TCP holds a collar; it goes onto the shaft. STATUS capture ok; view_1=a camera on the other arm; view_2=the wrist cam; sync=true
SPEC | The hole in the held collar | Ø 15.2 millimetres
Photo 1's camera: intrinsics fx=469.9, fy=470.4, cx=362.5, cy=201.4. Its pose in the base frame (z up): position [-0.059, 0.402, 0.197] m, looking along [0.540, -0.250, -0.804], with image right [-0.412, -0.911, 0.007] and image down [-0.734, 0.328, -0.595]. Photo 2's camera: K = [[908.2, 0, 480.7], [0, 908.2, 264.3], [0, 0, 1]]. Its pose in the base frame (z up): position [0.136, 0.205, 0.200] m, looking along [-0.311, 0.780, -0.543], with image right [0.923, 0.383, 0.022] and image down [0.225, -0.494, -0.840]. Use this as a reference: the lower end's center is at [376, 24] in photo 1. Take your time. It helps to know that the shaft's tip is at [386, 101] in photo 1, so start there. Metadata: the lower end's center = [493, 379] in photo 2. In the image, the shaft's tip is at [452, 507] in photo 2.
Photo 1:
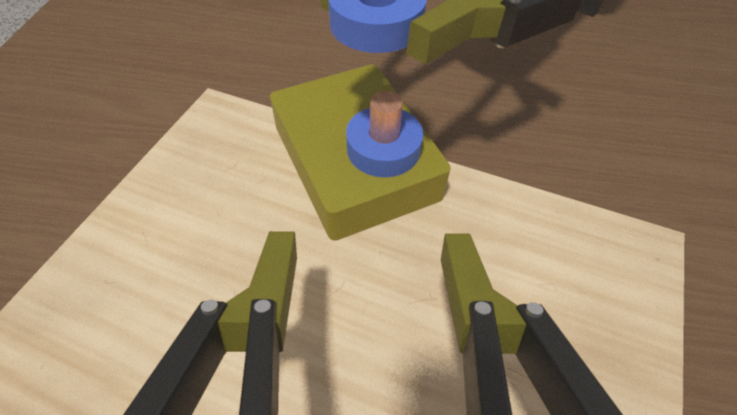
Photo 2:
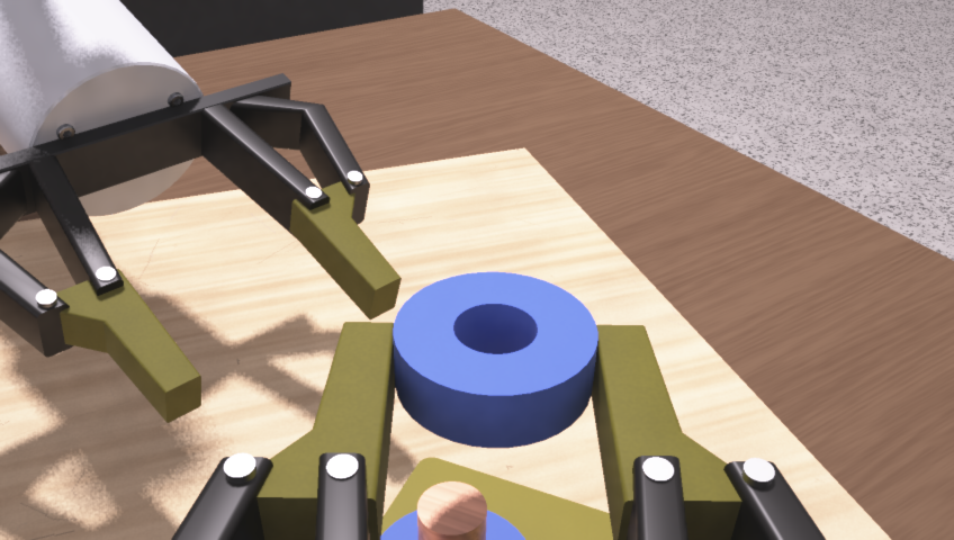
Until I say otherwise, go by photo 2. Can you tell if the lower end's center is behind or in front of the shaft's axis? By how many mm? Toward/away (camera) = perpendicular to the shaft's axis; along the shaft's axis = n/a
0.2 mm in front
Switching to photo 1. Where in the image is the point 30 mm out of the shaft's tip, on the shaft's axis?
[390, 43]
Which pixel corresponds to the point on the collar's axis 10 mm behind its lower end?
[377, 0]
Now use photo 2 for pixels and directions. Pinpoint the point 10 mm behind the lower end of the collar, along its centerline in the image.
[495, 337]
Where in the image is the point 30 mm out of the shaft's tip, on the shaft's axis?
[452, 397]
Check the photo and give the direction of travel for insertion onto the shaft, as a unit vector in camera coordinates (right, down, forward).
[-0.02, 0.84, 0.54]
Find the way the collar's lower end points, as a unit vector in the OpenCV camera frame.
[-0.02, 0.84, 0.54]
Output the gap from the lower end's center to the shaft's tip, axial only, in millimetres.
34.8
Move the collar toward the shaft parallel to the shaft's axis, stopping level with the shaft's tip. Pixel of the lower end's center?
[488, 508]
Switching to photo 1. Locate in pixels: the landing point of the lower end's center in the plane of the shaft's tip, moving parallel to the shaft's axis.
[374, 93]
